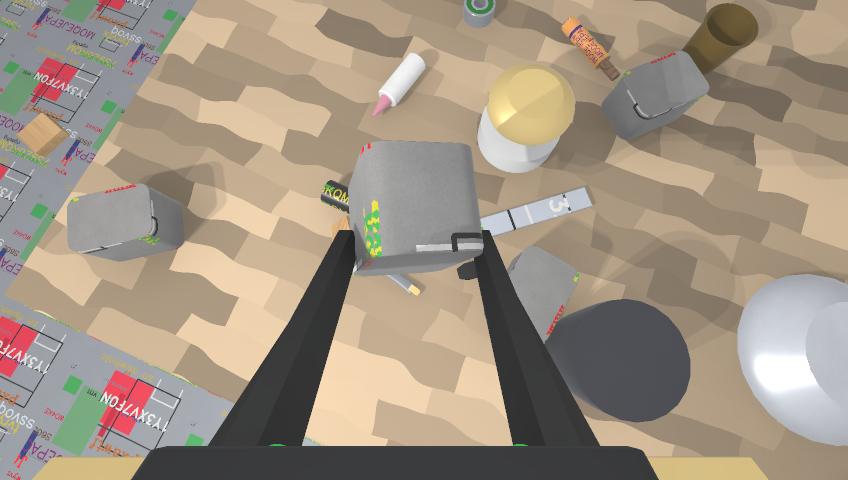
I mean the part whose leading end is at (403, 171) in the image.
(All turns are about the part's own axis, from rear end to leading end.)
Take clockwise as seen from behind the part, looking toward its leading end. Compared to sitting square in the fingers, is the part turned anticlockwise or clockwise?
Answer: Clockwise

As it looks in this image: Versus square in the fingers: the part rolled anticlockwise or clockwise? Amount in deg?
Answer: Clockwise, 17°

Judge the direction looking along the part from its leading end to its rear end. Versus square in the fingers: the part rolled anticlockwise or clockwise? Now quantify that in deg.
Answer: Anticlockwise, 17°

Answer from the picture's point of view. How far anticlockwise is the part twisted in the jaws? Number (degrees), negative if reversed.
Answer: -17
